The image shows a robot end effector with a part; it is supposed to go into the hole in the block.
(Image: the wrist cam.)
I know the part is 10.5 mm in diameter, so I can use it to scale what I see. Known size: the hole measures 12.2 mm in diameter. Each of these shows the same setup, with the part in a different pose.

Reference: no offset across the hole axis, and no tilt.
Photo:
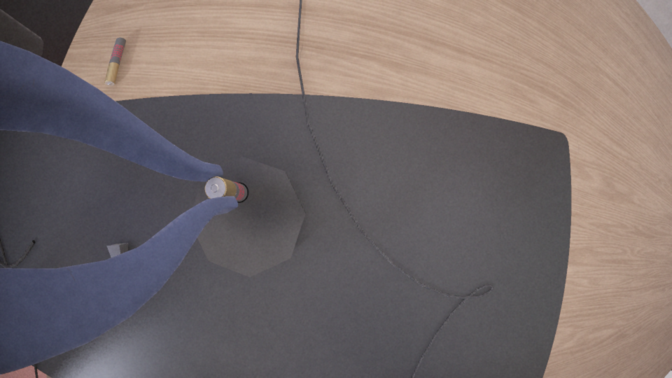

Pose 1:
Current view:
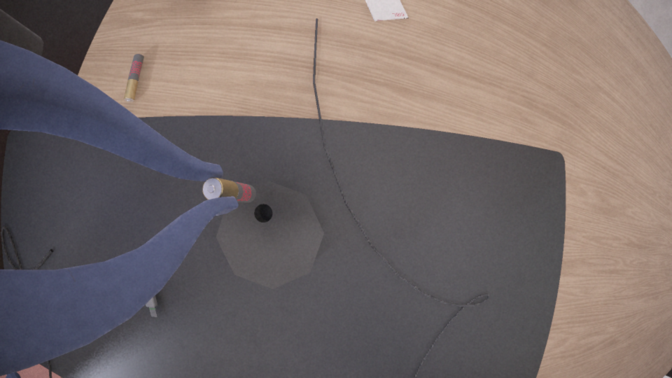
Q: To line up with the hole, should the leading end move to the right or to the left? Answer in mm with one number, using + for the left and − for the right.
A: -6.5
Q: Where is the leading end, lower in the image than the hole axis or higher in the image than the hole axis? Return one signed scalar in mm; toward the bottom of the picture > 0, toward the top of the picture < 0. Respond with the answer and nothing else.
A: -12.0
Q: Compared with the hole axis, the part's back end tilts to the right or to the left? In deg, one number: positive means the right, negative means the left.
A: -9
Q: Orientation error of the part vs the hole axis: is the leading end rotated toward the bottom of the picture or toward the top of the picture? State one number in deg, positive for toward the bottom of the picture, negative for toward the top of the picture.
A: 0
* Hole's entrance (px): (263, 213)

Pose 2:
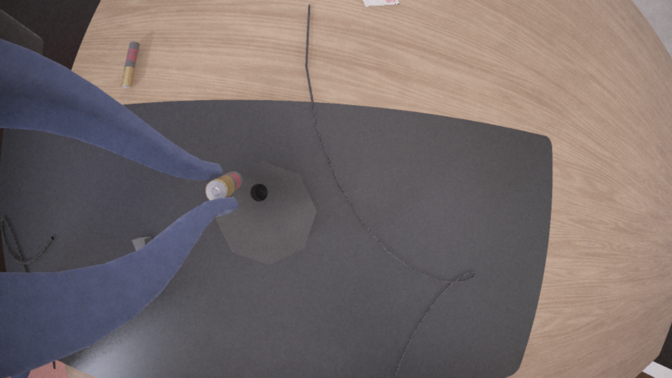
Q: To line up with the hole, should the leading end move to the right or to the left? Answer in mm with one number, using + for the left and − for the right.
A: -11.3
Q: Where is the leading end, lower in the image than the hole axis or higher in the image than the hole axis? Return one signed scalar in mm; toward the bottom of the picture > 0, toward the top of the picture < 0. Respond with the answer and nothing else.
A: -8.0
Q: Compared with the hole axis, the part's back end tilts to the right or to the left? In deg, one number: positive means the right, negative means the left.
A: 3
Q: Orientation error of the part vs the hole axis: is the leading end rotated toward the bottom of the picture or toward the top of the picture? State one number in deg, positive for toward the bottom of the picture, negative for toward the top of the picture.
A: -7
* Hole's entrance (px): (259, 192)

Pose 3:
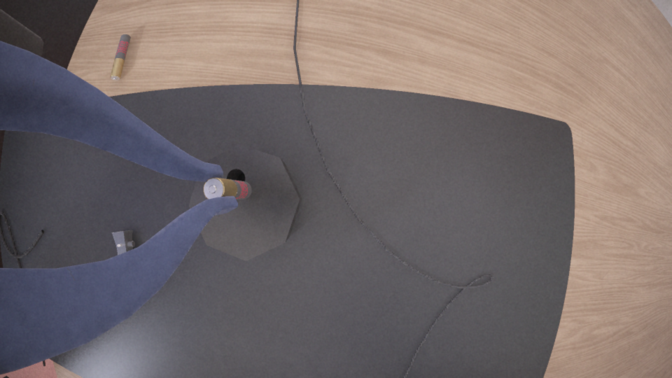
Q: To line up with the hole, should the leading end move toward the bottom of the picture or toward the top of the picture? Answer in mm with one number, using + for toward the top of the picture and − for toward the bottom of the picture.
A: 6.0
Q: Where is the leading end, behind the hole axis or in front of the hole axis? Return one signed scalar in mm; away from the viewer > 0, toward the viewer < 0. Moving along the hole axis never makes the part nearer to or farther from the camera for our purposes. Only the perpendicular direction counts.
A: -7.6
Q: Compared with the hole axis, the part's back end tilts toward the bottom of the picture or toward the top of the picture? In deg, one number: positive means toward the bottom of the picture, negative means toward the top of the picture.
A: 2
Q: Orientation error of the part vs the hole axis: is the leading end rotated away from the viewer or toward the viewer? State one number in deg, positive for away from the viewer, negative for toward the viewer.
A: -2
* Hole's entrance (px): (235, 178)

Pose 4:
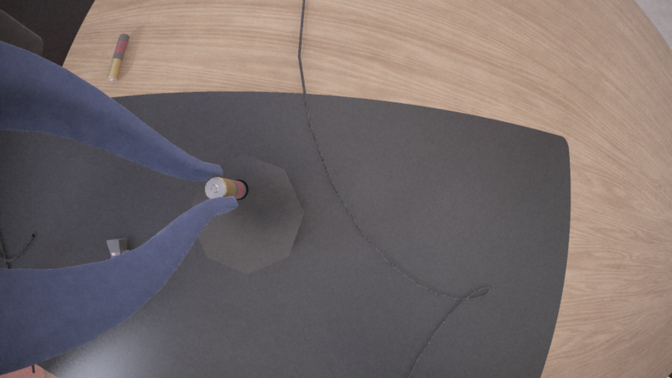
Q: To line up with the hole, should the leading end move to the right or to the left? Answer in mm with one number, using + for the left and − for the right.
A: -0.4
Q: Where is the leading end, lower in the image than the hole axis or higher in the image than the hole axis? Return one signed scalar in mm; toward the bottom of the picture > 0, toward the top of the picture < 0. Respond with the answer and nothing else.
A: 0.2
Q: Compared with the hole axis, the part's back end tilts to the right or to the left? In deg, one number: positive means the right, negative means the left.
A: 1
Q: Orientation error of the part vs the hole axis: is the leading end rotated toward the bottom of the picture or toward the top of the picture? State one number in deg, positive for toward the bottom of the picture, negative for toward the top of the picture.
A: -2
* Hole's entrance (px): (238, 189)

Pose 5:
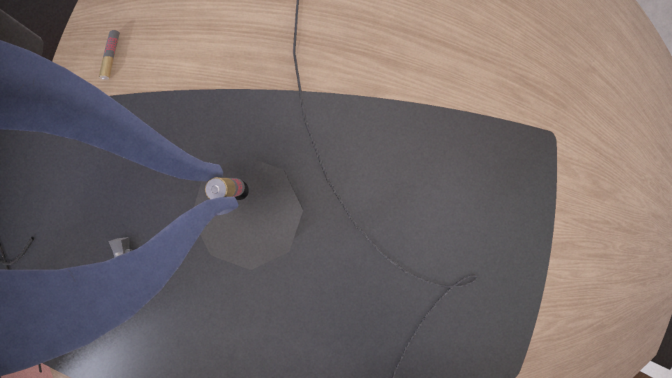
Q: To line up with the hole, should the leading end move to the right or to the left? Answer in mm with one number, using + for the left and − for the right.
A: -0.5
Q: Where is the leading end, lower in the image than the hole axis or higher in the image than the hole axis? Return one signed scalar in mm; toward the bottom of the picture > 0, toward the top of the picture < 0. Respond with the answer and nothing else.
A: -2.0
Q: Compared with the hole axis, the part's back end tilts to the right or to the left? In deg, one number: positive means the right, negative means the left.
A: 0
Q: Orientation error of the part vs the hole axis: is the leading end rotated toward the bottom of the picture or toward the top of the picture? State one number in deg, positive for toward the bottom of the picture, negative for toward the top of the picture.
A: 0
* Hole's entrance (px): (239, 190)
